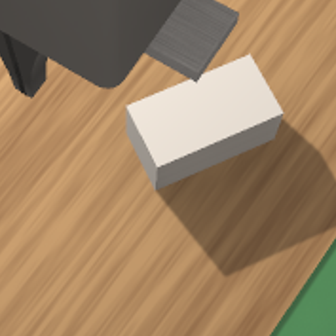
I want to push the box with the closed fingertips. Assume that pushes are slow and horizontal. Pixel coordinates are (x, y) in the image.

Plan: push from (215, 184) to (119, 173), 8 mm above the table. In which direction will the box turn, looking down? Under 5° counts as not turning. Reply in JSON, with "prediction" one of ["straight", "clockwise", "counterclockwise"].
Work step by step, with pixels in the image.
In the image, it goes mostly left.
The center of mass is at (202, 122). Projected to the push's height, it's at (201, 129).
The push's line passes below the center of mass.
Pushing left, below the center of mass, turns it clockwise.
Answer: {"prediction": "clockwise"}
